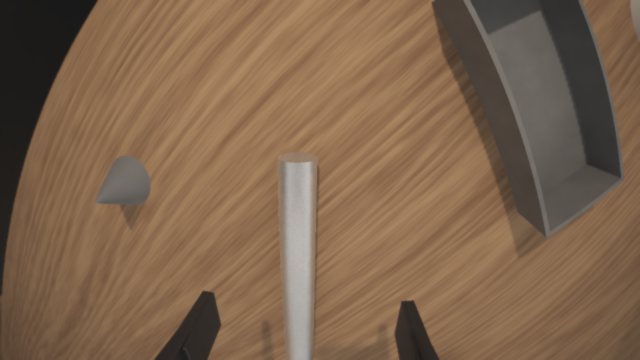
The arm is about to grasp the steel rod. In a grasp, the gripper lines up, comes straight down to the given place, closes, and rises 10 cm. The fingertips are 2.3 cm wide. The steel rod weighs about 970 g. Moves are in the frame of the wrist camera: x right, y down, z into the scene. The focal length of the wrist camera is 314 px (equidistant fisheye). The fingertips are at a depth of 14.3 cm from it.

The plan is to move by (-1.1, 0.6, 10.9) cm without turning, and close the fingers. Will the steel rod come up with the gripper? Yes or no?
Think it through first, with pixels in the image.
Open fingertips: (245, 264) and (353, 269)
Their height above the table: 1.2 cm
Way in: clear.
The fingers overlap it by 1.6 cm from their tips.
Width at the pads: 2.8 cm
Once gripped, the pads press on it head-on.
Weight: about 970 g
Center of mass: (297, 276), 0.7 cm horizontally from the middle of where it's gripped
The pads can hold that.
Answer: Yes

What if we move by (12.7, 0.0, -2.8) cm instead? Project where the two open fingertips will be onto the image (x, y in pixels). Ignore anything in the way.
(487, 325) and (611, 299)

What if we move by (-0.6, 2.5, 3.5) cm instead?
(229, 323) and (373, 331)

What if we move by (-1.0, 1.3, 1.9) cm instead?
(214, 315) and (371, 325)

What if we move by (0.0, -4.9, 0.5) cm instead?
(215, 213) and (400, 219)

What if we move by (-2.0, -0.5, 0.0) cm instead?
(182, 297) and (358, 311)

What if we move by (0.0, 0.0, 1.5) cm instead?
(226, 298) and (391, 306)

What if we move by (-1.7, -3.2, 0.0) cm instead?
(182, 247) and (366, 258)

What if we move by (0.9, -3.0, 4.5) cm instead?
(251, 236) and (397, 241)
